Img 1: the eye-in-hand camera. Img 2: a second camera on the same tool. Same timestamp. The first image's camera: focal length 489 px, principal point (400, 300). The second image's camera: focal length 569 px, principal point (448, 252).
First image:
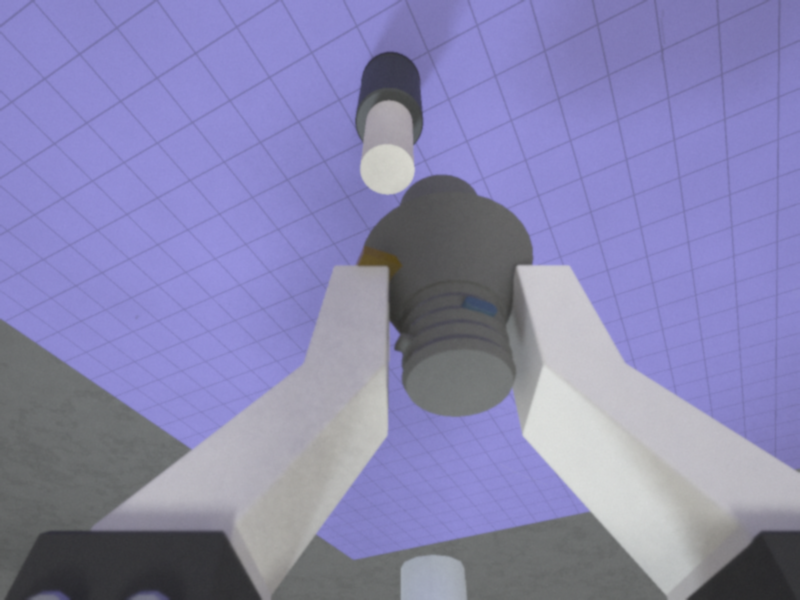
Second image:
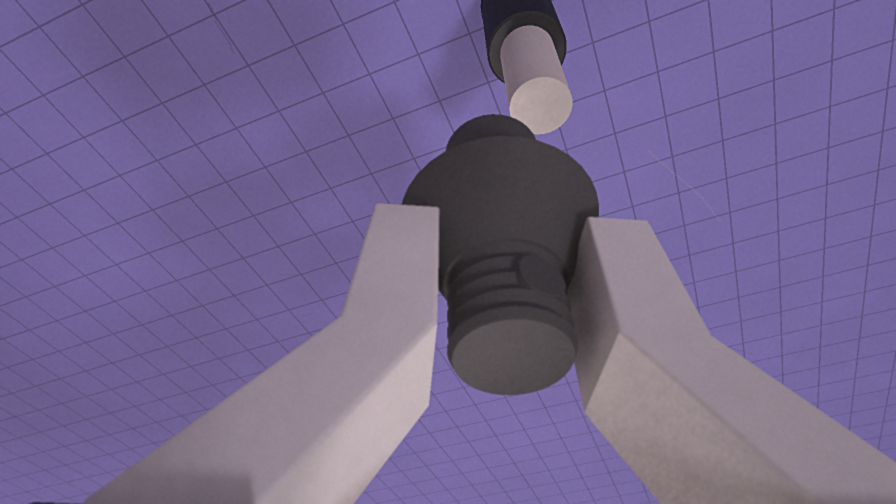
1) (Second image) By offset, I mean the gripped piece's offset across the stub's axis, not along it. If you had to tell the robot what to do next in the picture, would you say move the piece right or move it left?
I'd say move it right.
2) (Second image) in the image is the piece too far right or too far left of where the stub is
too far left
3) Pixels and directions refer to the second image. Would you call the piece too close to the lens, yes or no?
Yes
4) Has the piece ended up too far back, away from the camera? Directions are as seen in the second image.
No
